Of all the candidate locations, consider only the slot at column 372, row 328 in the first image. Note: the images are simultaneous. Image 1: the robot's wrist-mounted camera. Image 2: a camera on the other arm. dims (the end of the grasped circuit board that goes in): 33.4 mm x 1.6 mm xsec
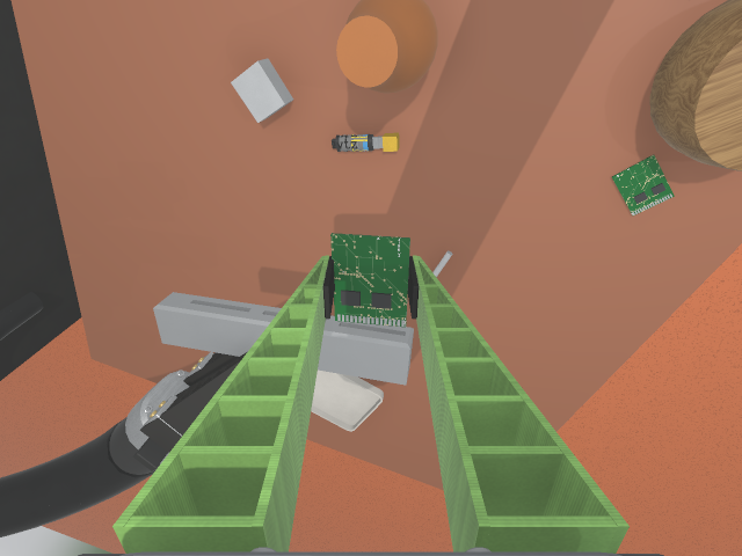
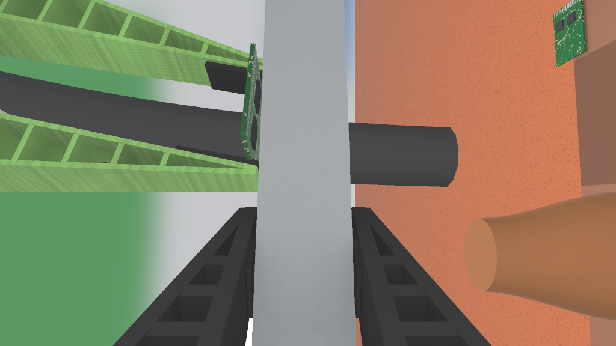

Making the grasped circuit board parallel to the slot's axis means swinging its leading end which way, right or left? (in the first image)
left

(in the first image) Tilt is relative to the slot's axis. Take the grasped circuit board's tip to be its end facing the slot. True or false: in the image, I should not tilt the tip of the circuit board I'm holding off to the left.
False

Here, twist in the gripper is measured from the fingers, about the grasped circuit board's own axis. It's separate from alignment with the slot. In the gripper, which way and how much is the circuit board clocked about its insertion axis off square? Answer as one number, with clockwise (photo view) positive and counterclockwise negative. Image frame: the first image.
9°

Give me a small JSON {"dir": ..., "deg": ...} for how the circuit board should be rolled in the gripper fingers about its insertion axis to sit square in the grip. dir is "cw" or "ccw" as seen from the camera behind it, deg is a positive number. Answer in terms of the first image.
{"dir": "ccw", "deg": 9}

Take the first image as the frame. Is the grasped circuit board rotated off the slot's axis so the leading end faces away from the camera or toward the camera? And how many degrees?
0°

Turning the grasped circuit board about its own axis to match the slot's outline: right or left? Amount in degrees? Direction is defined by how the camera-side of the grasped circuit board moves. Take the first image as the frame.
left, 2°

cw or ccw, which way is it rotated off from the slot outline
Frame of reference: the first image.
ccw

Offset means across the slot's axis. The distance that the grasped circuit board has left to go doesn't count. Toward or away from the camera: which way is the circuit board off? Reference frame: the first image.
Toward the camera

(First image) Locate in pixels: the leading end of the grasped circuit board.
(370, 323)

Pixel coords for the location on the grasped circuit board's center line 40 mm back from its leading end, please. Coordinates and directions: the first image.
(370, 244)

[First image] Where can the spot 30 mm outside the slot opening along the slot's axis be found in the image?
(374, 278)

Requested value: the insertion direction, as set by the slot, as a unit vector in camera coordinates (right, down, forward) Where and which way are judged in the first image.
[-0.04, 0.88, 0.48]

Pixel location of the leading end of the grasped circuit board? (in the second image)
(248, 86)

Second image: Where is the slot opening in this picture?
(308, 61)

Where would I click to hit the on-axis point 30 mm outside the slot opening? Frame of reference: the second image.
(308, 114)

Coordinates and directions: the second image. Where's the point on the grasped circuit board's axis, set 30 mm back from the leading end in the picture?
(257, 133)

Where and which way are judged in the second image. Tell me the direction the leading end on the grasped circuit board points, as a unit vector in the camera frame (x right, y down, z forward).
[0.00, -0.41, -0.91]

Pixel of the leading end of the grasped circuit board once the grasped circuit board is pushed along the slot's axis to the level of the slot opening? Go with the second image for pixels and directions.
(241, 55)

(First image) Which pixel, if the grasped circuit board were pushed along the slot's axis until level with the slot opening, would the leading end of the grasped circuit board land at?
(368, 350)
